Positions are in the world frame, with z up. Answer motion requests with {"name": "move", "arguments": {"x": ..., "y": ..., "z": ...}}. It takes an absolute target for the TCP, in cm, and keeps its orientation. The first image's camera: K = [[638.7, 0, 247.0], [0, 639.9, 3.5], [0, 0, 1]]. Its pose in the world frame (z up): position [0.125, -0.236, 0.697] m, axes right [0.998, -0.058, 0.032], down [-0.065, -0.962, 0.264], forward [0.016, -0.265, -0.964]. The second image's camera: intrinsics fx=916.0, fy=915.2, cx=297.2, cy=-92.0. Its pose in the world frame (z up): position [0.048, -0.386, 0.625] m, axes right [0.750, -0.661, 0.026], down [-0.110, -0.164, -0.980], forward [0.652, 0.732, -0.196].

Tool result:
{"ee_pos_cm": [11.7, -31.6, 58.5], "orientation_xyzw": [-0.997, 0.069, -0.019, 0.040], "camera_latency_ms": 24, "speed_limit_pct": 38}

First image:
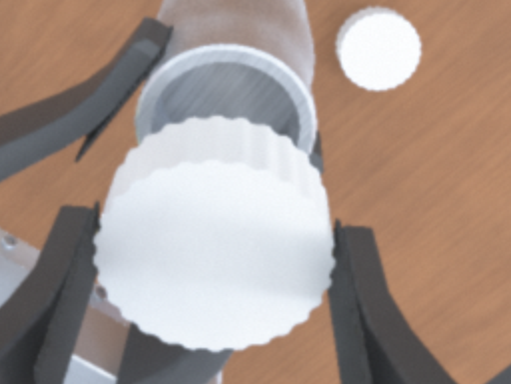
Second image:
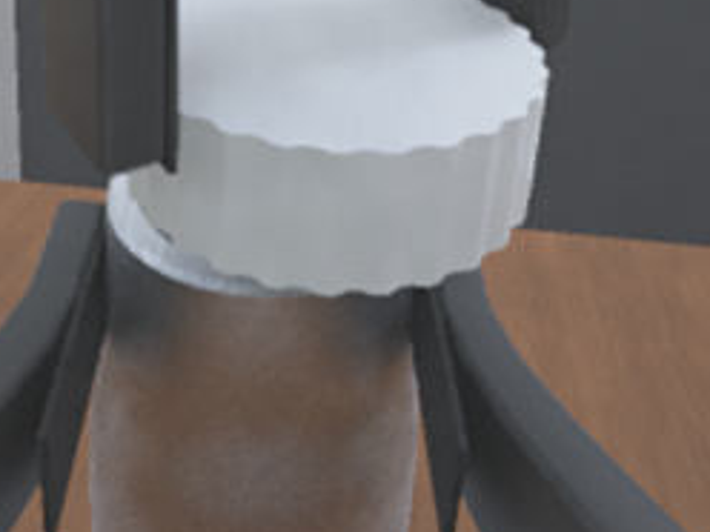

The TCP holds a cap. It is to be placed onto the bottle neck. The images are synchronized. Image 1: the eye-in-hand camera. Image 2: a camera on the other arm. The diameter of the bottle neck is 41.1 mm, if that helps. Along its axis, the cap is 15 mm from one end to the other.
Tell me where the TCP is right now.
[11.7, -31.6, 58.5]
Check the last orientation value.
[-0.997, 0.069, -0.019, 0.040]
